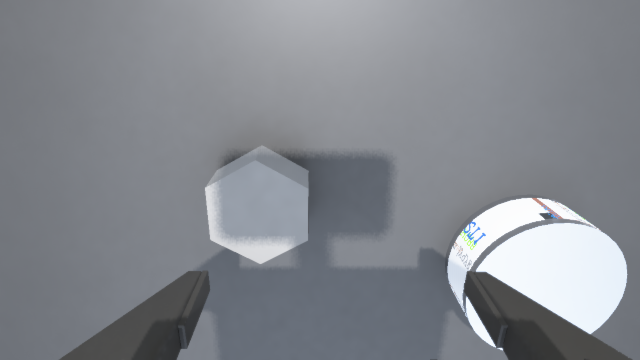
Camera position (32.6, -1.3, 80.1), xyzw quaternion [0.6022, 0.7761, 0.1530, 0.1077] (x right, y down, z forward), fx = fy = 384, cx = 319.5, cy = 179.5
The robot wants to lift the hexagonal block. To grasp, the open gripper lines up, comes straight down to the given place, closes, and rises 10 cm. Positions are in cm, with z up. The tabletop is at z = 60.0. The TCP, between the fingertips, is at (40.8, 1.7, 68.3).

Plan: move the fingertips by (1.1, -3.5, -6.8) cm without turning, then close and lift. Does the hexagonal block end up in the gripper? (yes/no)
yes

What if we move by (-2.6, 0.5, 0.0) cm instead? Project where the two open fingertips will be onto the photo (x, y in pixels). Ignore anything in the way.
(234, 221) and (505, 222)

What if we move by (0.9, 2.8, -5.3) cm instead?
(286, 242) and (469, 243)

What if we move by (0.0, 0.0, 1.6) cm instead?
(197, 310) and (482, 310)

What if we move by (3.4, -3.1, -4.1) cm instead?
(156, 272) and (350, 272)
